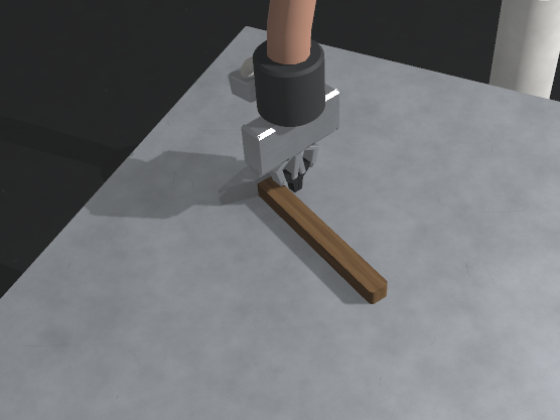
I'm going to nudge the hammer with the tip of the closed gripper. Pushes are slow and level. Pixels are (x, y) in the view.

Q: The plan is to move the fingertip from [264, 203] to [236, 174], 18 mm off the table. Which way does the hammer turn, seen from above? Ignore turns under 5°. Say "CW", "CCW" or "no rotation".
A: CW
